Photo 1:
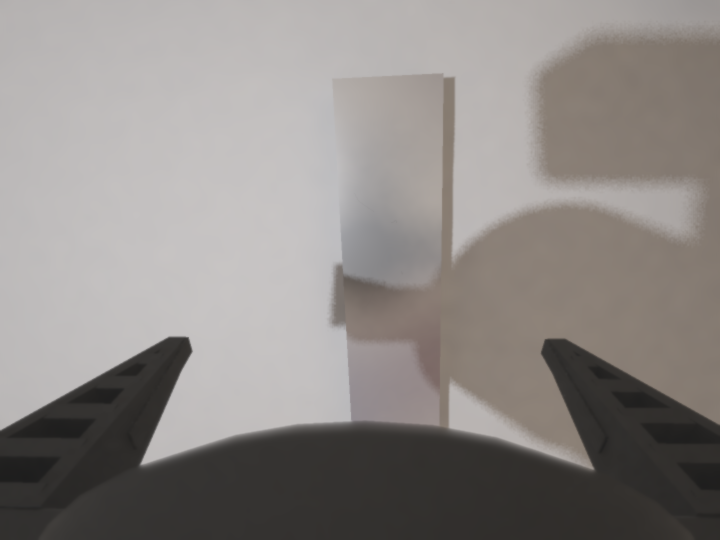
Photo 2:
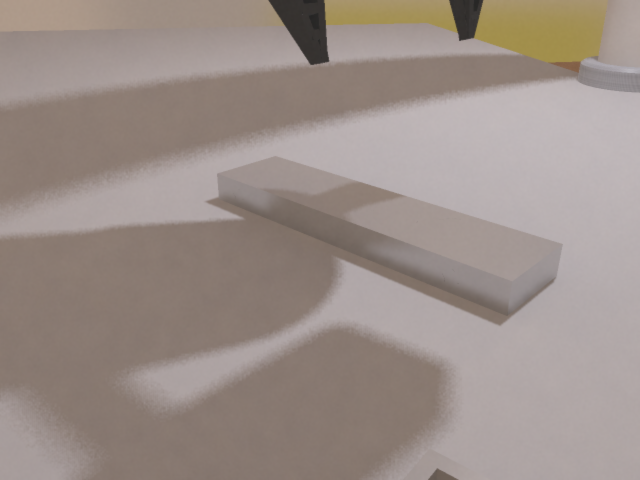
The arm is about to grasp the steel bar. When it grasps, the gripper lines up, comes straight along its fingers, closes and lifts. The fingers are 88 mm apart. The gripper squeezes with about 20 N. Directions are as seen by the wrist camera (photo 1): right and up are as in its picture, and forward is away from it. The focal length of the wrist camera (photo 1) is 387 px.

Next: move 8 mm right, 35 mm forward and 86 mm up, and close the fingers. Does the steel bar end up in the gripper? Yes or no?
No

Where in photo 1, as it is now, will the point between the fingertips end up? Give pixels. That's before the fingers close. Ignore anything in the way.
[387, 71]

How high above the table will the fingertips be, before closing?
25 mm

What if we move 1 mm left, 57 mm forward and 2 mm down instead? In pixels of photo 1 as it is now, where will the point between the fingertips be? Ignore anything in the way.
[361, 321]

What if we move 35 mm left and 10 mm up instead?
[227, 305]

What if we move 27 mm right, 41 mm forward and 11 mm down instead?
[439, 352]

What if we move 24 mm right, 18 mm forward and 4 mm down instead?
[445, 346]
